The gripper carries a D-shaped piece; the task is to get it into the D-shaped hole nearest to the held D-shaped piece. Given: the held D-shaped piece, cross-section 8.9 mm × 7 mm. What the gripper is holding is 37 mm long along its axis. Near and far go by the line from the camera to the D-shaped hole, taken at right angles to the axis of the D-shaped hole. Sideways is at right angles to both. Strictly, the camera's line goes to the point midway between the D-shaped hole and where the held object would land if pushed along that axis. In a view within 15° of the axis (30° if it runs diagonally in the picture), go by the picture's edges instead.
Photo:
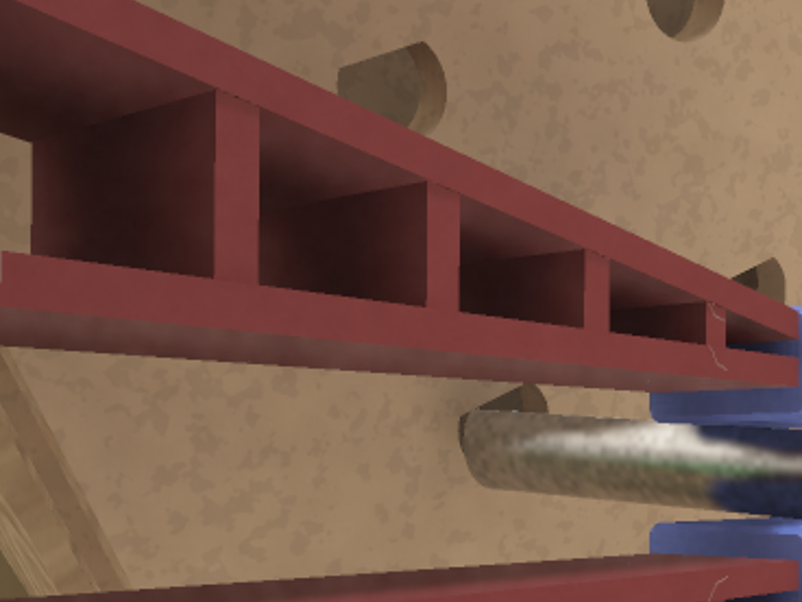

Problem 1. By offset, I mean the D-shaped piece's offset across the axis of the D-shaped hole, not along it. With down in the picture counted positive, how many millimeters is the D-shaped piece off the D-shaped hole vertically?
1.5 mm
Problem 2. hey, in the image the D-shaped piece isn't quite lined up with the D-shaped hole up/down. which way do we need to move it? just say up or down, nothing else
up
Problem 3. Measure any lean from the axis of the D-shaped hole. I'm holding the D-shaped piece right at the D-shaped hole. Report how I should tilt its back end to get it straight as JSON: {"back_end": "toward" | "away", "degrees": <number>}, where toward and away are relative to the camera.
{"back_end": "toward", "degrees": 15.8}
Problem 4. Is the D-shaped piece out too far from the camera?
No
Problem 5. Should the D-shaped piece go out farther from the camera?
Yes
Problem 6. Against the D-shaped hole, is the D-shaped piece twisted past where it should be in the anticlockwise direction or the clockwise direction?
clockwise
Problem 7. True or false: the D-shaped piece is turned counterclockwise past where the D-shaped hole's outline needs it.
False
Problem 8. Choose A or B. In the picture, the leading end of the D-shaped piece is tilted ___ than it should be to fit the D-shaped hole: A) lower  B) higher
A
